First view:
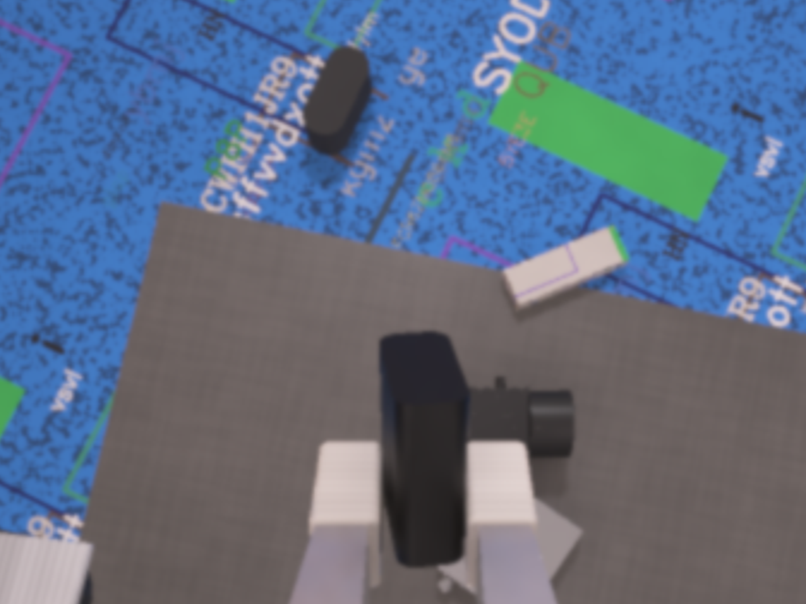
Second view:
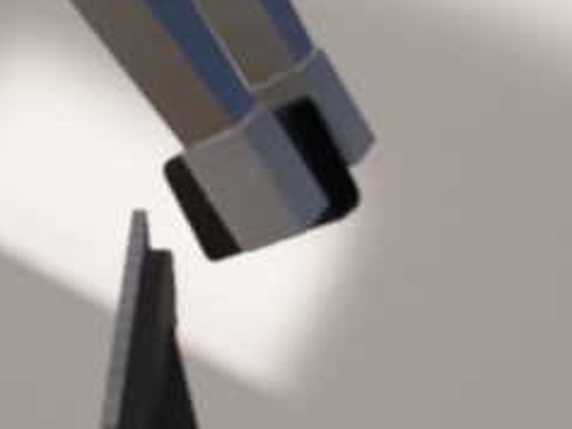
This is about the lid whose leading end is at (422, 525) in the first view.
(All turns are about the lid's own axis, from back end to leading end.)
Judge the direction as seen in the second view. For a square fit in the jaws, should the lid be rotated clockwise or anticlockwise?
Anticlockwise
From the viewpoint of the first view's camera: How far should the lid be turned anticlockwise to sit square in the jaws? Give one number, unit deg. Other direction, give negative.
-9
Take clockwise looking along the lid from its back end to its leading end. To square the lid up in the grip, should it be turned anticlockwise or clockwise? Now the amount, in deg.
9° clockwise
